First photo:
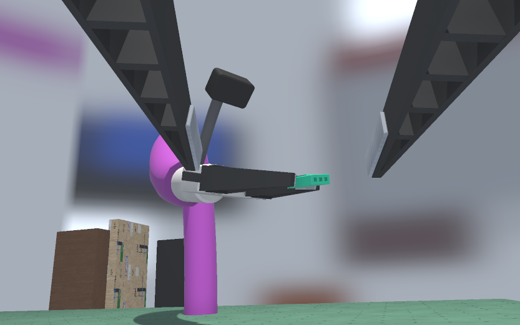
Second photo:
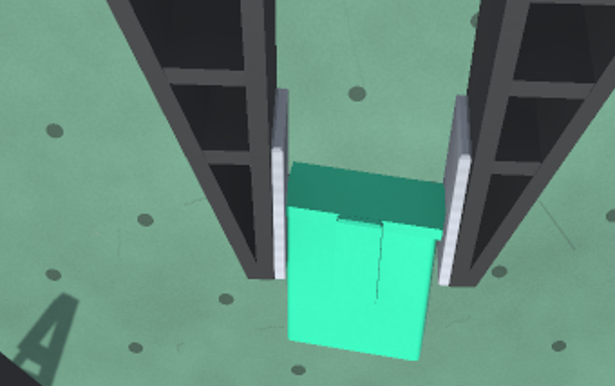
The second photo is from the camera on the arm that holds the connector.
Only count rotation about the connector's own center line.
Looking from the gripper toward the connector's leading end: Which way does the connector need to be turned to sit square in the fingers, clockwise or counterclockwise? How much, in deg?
9° counterclockwise
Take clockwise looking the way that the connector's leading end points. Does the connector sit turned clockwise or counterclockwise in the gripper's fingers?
clockwise
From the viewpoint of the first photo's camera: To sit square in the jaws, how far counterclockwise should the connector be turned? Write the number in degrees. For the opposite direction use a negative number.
-9
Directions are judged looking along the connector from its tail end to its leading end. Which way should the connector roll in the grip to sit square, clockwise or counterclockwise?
counterclockwise
